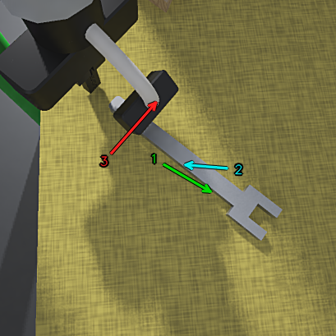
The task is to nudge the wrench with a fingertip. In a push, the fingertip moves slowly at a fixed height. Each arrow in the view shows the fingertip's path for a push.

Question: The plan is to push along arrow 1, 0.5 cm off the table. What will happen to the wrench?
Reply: It slides along with almost no turn.
